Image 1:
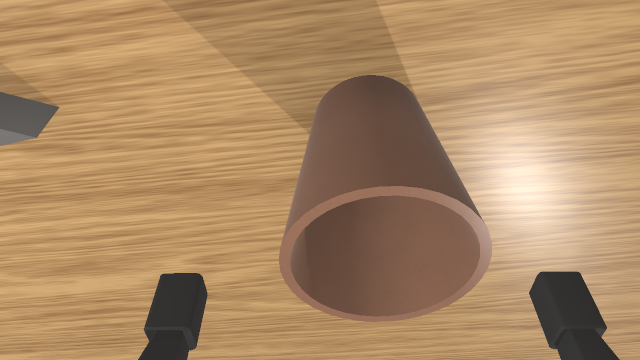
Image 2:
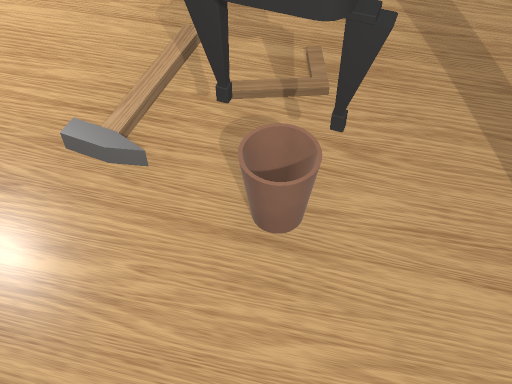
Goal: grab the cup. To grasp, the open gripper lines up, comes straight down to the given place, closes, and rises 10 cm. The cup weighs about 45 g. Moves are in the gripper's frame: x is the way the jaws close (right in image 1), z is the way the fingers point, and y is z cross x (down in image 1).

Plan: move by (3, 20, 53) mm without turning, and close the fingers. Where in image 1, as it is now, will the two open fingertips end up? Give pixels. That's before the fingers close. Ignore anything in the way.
(249, 195) and (475, 194)

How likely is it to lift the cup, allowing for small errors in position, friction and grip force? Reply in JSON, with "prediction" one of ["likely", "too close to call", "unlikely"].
{"prediction": "likely"}
